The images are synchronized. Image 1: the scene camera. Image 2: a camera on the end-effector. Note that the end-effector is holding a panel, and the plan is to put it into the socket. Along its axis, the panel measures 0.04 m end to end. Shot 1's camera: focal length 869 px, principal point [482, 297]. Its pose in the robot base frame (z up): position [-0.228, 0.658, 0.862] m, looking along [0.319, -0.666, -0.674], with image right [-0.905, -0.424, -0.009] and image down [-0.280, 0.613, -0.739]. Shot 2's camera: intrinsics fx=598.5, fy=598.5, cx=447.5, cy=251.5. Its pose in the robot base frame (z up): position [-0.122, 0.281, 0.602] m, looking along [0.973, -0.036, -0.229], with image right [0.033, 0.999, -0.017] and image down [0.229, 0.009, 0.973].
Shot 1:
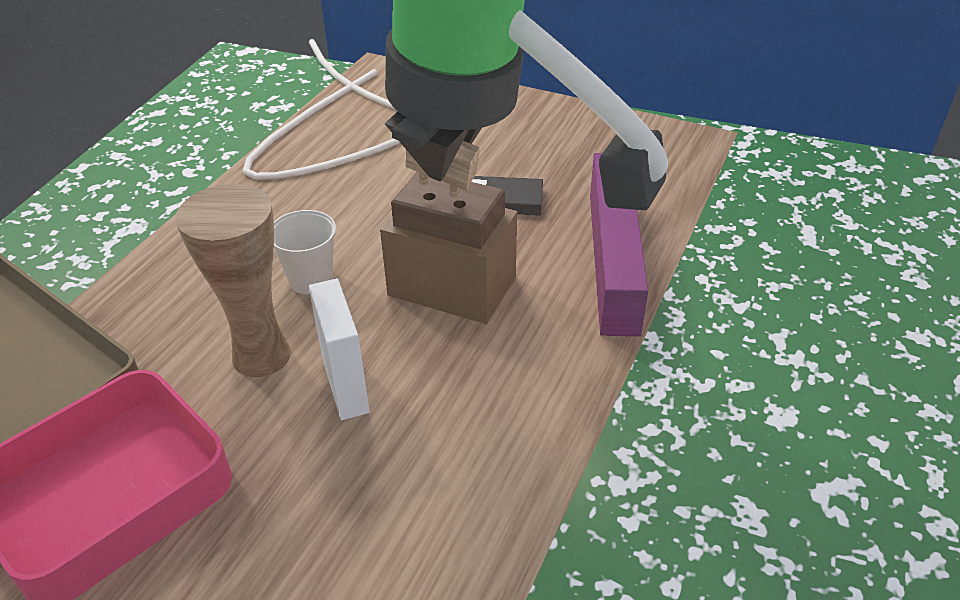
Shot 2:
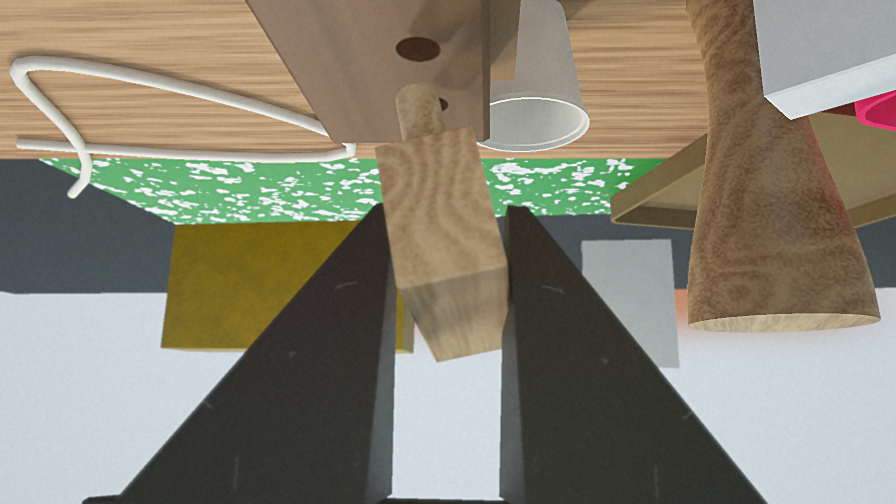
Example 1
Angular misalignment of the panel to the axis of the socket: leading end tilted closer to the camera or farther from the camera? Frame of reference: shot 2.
Farther

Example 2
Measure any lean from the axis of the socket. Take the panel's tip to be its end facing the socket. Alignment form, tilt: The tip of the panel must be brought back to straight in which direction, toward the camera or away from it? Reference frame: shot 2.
The tip must be brought back 14° toward the camera.

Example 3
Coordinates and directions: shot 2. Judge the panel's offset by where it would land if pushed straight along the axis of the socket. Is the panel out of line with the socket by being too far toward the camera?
No

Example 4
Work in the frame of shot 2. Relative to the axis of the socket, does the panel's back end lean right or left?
Right

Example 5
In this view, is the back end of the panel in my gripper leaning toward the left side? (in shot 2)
No

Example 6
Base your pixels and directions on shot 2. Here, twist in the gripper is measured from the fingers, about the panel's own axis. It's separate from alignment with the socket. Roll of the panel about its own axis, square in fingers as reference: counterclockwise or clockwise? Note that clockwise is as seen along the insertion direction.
Counterclockwise
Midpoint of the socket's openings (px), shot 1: [444, 200]
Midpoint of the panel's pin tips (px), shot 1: [439, 187]
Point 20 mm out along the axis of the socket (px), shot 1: [443, 173]
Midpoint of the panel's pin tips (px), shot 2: [424, 130]
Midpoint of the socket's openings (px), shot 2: [424, 79]
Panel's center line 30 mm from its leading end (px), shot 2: [453, 269]
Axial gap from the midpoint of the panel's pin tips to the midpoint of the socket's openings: 9.1 mm
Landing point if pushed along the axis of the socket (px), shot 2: [426, 87]
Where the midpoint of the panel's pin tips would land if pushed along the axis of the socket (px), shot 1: [440, 199]

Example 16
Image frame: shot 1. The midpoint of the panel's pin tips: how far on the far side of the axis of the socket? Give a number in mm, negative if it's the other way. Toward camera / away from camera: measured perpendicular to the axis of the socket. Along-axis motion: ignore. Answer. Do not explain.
1.4
